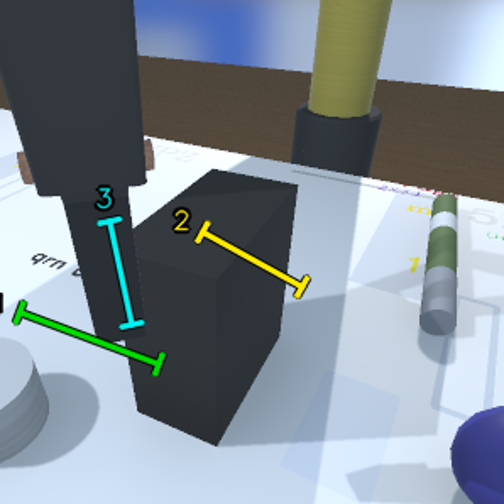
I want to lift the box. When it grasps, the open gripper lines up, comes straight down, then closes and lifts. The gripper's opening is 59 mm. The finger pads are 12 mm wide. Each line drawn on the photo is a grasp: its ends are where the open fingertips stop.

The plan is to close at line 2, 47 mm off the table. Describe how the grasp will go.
It's held firmly, and lifts cleanly.
